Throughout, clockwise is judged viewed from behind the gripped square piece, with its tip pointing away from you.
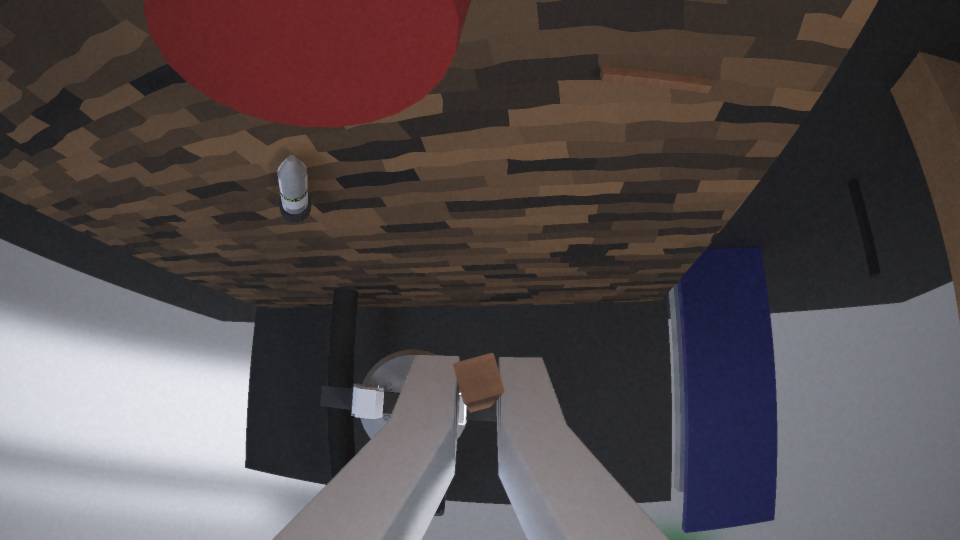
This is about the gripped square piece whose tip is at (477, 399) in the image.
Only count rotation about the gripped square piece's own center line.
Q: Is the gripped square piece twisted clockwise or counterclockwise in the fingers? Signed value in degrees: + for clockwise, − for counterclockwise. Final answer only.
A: -16.7
